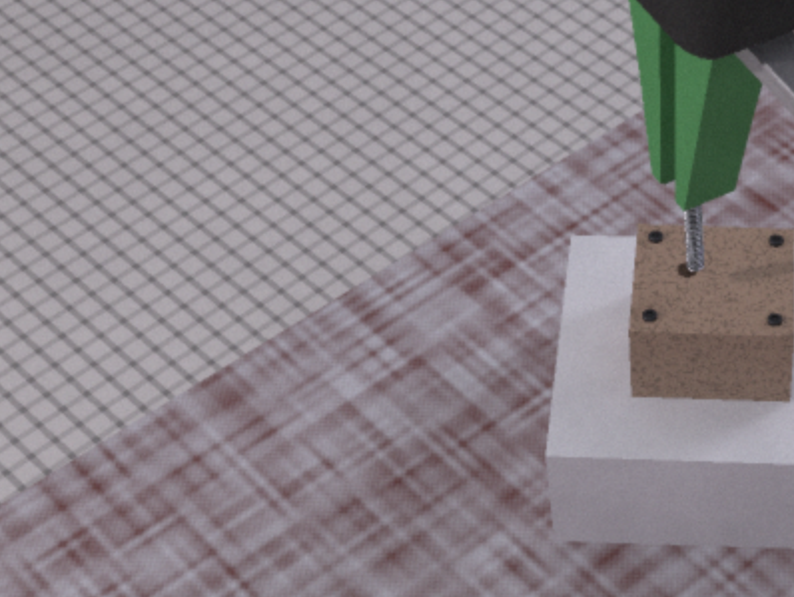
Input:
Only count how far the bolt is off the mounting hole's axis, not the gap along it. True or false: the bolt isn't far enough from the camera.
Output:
True
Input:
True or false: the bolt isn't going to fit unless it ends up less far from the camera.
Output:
False
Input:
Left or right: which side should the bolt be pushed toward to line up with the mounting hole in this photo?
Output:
left
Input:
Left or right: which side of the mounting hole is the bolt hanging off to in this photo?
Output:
right
